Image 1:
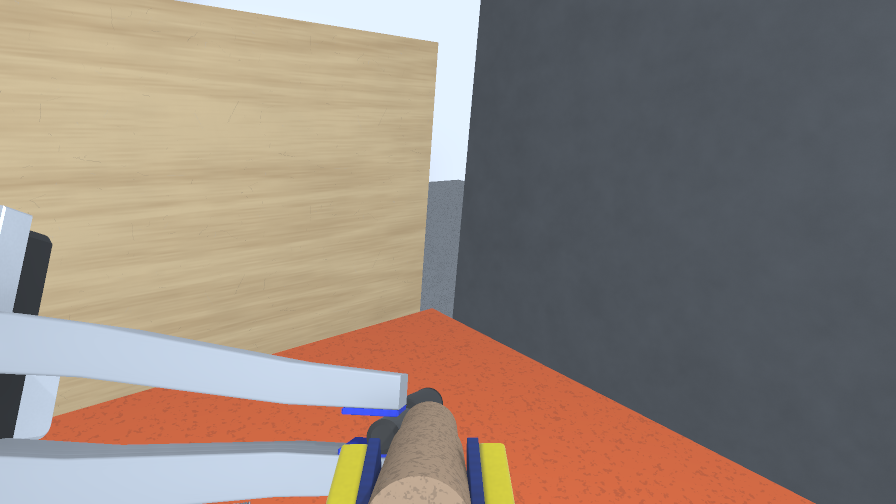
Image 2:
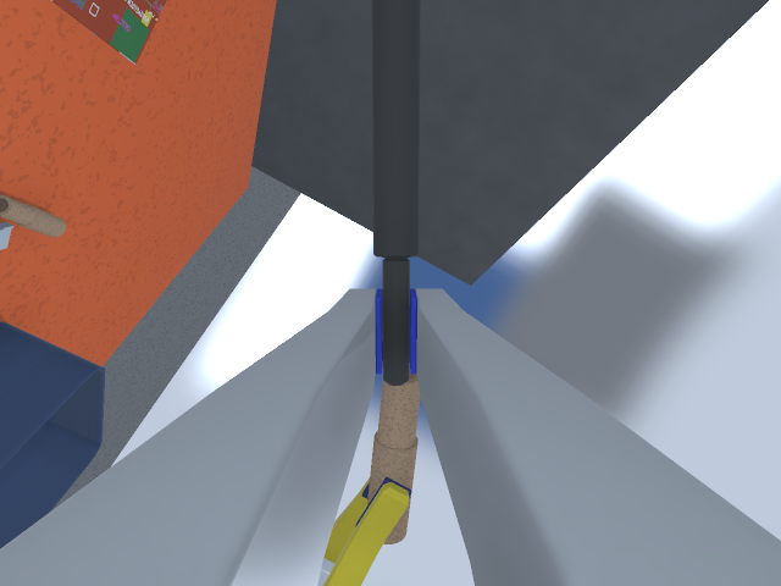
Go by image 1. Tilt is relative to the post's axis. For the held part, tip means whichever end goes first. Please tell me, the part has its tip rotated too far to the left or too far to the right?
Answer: Too far to the left.

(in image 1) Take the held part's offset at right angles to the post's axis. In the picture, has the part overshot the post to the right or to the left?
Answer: It has overshot to the right.

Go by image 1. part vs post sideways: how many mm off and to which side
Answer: 11.3 mm, right

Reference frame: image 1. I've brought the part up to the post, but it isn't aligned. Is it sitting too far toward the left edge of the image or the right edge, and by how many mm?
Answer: The right edge, 11.3 mm

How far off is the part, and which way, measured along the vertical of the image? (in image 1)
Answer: 1.9 mm toward the top

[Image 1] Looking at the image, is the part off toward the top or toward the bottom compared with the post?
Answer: It's off toward the top of the image.

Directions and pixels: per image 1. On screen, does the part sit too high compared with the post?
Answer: Yes

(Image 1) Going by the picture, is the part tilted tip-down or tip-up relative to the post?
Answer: tip-up

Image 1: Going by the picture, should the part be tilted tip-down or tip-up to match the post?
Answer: tip-down
